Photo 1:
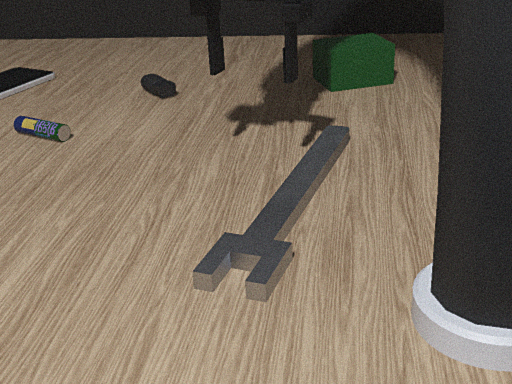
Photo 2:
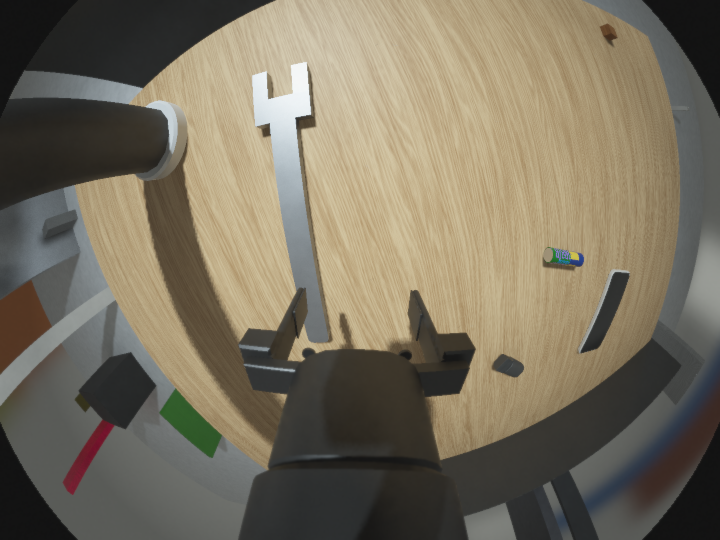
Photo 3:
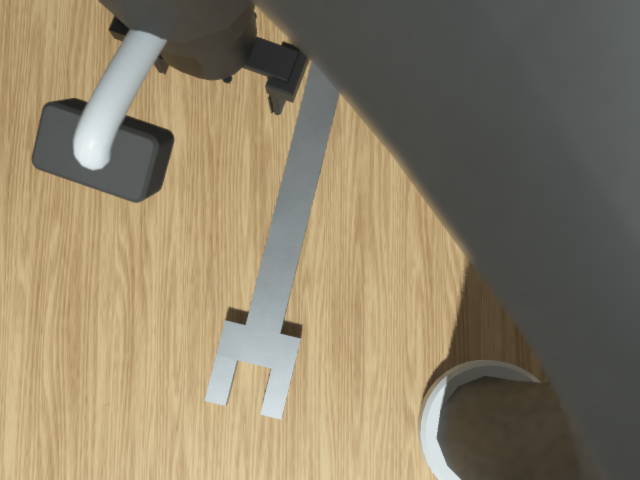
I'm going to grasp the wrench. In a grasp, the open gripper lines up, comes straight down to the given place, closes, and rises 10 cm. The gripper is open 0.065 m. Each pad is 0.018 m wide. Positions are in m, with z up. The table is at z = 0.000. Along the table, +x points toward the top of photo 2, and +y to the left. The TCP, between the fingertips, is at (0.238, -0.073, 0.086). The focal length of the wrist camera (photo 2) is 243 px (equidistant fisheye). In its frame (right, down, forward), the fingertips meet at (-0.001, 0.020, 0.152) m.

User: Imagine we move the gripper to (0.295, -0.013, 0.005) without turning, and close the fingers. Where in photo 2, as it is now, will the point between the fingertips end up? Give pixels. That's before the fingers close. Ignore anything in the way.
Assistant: (291, 199)

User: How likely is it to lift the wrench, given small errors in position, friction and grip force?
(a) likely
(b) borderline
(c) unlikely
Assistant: a

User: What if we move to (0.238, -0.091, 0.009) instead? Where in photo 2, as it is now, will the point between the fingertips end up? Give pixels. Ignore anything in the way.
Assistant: (379, 260)

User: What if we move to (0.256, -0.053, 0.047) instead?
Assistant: (332, 254)

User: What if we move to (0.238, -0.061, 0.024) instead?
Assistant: (345, 266)

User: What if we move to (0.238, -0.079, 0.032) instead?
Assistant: (366, 269)
